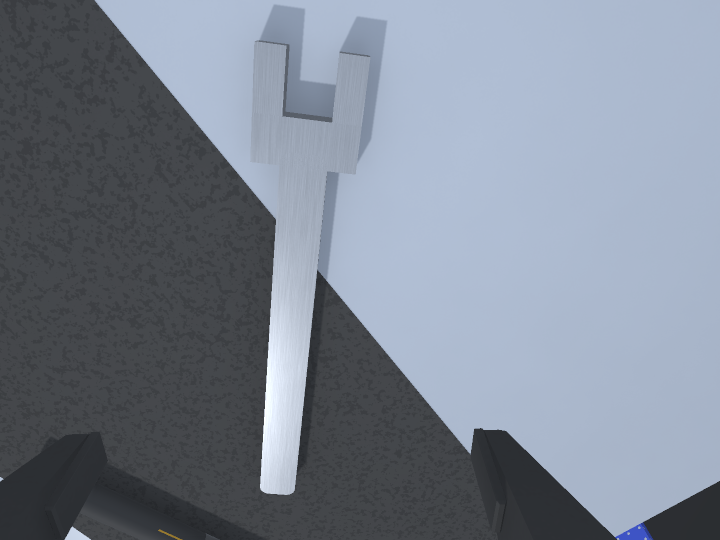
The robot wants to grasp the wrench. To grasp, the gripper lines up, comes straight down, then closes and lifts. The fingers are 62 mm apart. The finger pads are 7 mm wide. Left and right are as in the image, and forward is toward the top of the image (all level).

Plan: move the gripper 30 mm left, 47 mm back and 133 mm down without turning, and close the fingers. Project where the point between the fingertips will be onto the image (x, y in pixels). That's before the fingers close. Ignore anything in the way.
(259, 301)

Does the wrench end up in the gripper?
Yes.
